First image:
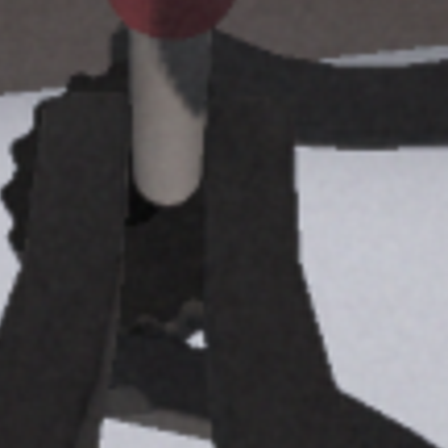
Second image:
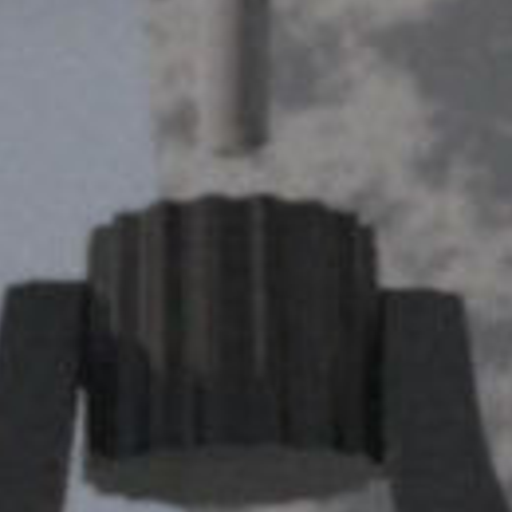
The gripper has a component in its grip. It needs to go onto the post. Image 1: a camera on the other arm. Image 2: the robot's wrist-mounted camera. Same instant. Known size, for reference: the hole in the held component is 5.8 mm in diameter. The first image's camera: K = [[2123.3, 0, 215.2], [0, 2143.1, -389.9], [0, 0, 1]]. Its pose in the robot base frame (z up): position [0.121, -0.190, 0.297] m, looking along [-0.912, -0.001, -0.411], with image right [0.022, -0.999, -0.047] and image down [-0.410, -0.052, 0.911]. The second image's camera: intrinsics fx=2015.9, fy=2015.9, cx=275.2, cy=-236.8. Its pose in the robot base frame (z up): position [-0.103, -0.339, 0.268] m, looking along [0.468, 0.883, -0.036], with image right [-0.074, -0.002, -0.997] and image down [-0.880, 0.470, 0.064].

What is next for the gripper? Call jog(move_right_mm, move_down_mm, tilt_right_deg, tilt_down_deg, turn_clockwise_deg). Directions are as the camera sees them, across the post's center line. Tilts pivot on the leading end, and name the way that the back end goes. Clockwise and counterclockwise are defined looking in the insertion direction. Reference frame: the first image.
jog(2.9, 0.2, -3, 2, 0)
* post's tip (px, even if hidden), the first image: x=167, y=173
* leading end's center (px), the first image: x=132, y=190
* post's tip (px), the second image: x=233, y=152
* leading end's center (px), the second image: x=231, y=240
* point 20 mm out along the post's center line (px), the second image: x=225, y=422
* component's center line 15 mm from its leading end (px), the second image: x=234, y=442
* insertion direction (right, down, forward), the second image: [0.02, -0.88, 0.47]
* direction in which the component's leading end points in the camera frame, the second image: [-0.03, -0.86, 0.51]
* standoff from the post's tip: 6.0 mm
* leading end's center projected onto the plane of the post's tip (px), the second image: x=234, y=164
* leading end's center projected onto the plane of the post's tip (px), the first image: x=131, y=171
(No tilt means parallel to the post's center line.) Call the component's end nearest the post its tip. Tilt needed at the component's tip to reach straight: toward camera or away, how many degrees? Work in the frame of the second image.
Toward, 3°
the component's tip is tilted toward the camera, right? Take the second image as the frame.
no
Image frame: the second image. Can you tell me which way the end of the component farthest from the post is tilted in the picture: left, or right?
Right
